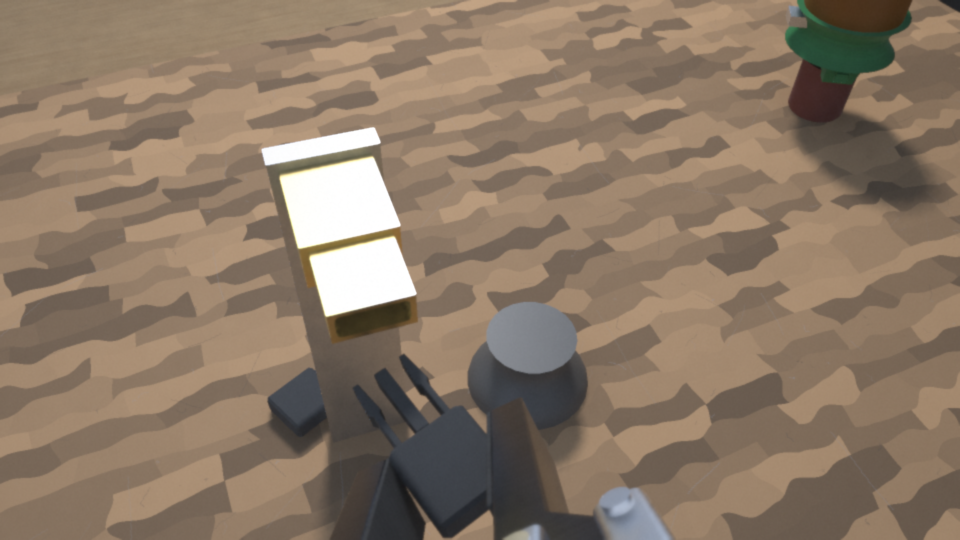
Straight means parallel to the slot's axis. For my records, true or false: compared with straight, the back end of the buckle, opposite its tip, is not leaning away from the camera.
False
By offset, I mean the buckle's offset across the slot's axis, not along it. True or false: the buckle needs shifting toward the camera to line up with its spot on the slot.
True
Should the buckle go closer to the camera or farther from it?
Closer
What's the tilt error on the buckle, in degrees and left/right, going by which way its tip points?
17° left
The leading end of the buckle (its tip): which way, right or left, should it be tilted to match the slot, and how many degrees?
Right, 17°
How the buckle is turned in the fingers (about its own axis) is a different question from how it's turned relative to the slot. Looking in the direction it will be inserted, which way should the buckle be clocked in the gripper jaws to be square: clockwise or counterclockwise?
Counterclockwise
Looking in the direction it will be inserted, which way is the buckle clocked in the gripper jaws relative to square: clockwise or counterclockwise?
Clockwise
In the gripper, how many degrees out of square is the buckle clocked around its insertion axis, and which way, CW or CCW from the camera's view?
14° CW
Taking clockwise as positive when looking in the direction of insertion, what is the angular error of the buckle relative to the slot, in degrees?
-9°
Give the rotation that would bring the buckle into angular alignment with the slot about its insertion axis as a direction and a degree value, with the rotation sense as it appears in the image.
clockwise 9 deg
